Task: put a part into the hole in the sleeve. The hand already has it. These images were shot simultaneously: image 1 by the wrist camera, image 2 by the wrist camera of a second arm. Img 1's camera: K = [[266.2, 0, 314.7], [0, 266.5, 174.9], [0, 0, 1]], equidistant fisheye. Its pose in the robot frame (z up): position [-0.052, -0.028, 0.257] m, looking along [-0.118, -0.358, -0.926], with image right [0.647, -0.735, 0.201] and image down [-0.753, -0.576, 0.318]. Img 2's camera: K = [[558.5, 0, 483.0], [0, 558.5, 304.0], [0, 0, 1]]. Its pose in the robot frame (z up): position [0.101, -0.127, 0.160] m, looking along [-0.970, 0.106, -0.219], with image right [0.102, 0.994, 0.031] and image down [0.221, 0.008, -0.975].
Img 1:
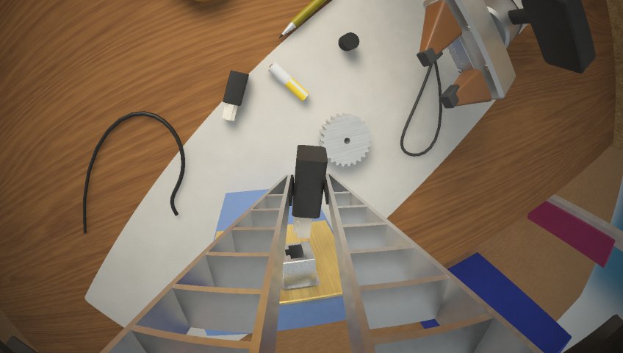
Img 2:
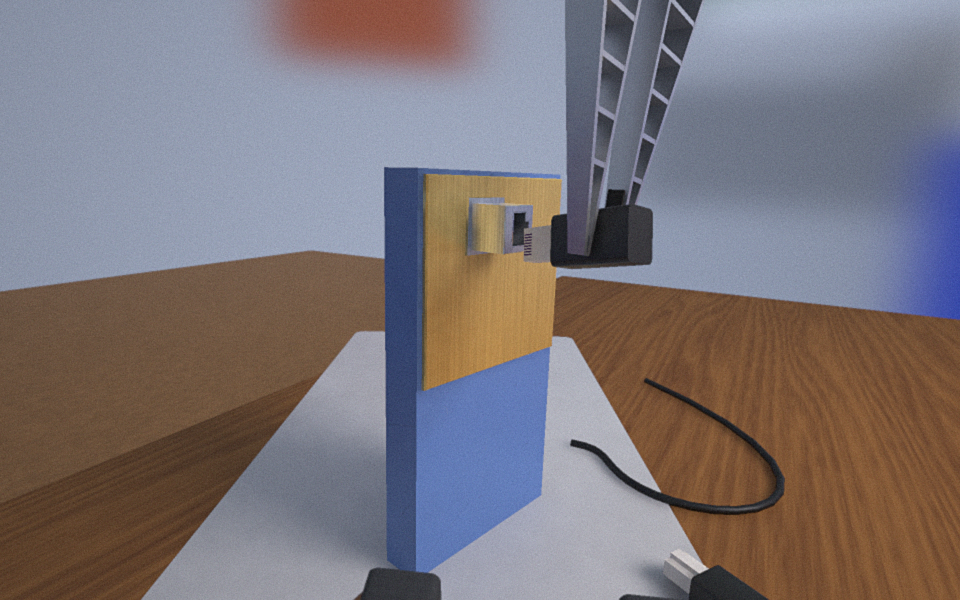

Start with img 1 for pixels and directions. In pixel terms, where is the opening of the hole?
(296, 251)
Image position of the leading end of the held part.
(303, 231)
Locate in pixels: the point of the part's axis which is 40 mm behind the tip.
(310, 162)
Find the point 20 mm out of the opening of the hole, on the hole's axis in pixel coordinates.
(293, 218)
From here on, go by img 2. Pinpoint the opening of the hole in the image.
(519, 229)
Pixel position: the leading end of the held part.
(529, 246)
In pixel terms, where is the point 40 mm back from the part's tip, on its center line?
(627, 236)
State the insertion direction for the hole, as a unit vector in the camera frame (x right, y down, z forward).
[-0.75, -0.17, 0.64]
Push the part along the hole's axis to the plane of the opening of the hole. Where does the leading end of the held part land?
(510, 243)
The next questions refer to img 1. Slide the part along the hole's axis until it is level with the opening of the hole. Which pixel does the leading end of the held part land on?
(304, 244)
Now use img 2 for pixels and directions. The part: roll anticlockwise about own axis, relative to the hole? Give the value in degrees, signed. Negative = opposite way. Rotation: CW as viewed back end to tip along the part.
-10
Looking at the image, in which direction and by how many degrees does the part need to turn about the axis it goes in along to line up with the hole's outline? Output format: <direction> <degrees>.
counterclockwise 10
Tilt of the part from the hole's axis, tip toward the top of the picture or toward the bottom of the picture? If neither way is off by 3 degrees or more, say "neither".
Down
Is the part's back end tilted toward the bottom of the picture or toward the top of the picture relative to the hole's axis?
Up
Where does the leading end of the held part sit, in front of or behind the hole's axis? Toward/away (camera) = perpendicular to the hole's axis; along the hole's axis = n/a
In front
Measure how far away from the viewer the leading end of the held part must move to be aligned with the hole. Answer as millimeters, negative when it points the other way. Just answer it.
4.4
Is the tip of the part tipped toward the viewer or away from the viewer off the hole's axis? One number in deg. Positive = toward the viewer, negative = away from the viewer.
-7
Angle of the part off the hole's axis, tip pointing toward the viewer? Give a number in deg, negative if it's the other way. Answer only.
-7
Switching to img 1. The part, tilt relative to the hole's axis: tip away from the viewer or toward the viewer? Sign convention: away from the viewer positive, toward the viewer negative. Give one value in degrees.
10
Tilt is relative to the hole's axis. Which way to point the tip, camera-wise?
Toward the camera.
